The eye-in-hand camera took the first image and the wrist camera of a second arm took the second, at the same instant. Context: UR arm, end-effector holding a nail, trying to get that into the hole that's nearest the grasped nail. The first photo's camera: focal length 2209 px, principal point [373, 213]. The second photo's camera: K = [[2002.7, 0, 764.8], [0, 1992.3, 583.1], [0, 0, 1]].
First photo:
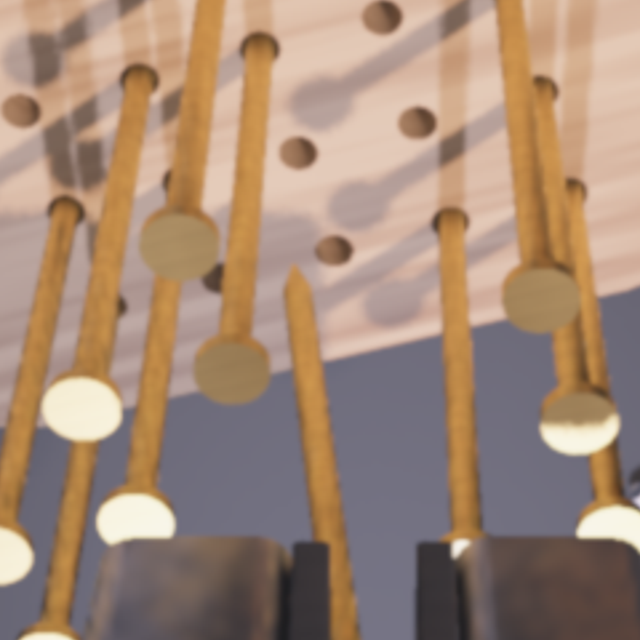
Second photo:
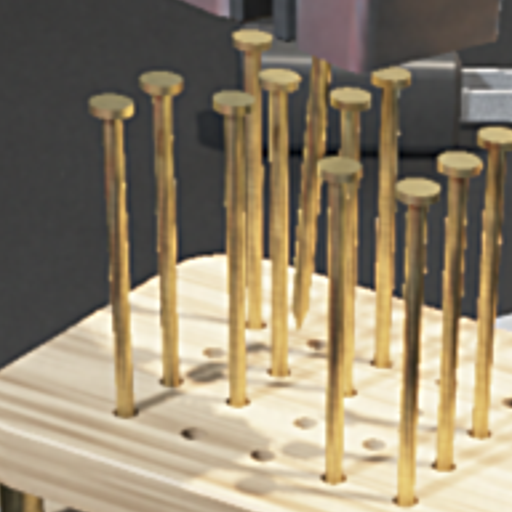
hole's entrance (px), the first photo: [298, 153]
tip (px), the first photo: [294, 265]
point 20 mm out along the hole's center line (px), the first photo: [289, 321]
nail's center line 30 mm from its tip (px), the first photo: [334, 577]
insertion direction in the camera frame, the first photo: [0.00, -0.55, 0.83]
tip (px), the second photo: [298, 330]
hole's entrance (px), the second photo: [305, 423]
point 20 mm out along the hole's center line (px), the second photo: [306, 262]
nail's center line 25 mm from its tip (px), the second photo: [316, 122]
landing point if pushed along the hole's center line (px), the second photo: [297, 426]
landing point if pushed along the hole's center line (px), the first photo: [299, 167]
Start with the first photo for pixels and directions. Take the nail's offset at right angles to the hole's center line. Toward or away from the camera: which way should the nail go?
Toward the camera
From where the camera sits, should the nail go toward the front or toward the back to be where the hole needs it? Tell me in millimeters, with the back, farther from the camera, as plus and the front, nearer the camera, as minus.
-1 mm
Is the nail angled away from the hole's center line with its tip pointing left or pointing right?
left
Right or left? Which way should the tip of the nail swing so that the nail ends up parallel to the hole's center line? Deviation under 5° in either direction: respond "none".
right
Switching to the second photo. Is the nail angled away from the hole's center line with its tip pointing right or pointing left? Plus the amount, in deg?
left, 4°
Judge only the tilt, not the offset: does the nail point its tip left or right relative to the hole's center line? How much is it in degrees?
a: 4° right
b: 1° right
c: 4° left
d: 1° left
c
